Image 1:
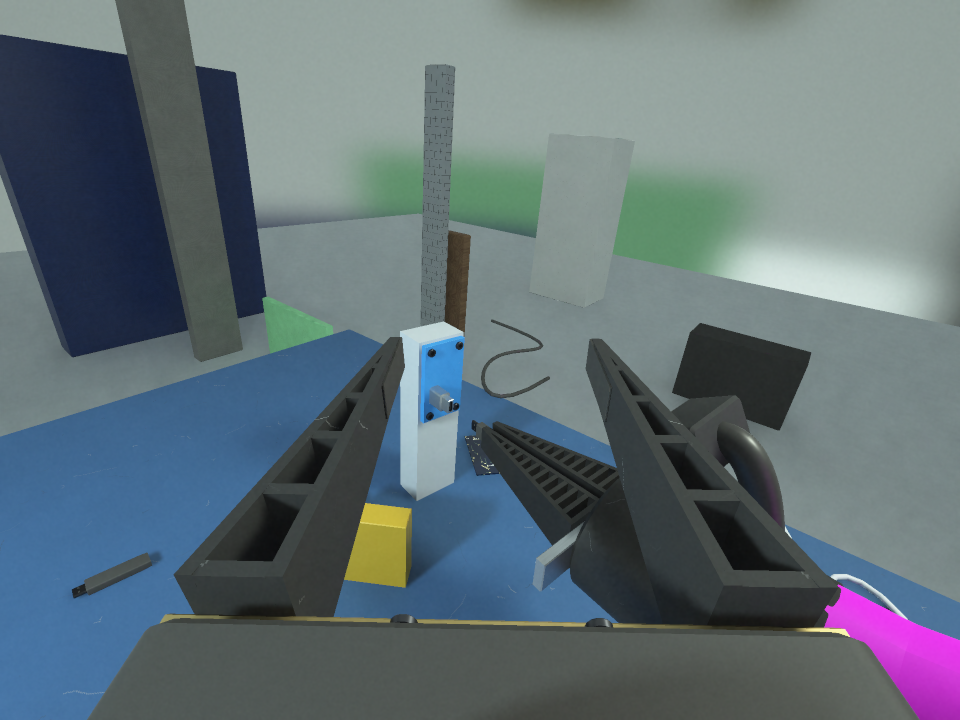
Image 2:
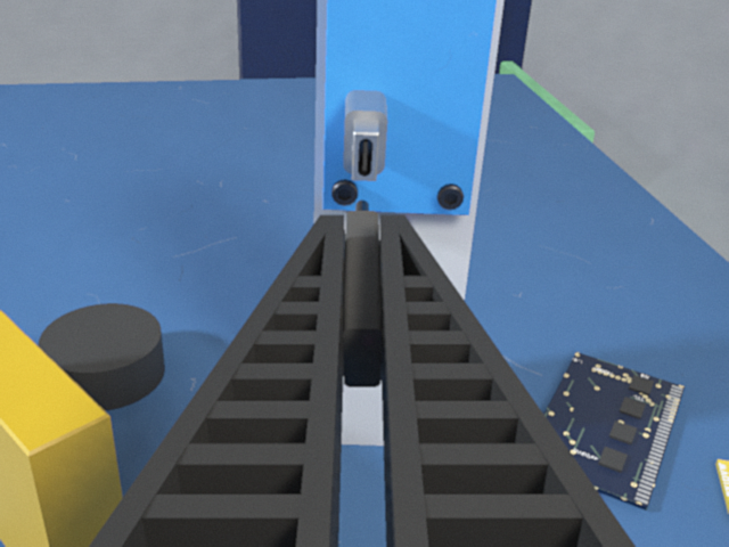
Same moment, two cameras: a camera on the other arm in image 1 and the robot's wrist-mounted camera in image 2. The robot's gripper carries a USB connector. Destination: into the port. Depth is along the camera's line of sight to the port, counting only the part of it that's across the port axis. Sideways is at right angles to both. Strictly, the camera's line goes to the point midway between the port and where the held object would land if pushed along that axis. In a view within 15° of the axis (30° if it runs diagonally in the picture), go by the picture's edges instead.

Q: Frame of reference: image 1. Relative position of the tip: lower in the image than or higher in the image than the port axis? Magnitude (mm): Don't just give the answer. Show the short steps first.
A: Tip at [472, 424], port at [450, 406]
Gap along the axis ≈ 27.2 mm
Pushed straight in, it lands at [450, 407]
Its miss has a component of 1.3 px toward the bottom of the picture
Scale that way ≈ 1.32 px/mm
Offset = 1.3 / 1.32 = 1.0 mm
Answer: 1.0 mm lower
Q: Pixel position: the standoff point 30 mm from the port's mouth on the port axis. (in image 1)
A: [475, 425]
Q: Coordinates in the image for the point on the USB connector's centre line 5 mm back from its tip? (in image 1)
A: [477, 427]
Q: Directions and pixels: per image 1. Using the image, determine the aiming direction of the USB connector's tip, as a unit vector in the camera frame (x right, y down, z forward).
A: [-0.65, -0.37, 0.66]
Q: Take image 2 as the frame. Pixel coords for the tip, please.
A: [362, 219]
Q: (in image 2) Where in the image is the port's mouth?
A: [365, 157]
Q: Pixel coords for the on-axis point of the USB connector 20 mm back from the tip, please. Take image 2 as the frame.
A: [362, 274]
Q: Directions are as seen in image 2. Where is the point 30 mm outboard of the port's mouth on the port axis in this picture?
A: [365, 222]
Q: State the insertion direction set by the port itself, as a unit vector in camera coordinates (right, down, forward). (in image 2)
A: [0.00, -0.52, 0.85]
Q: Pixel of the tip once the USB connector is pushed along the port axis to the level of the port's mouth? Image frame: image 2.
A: [362, 161]
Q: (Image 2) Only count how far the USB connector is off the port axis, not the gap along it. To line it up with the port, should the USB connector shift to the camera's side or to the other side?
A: the camera's side
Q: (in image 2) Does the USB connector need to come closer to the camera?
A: Yes.
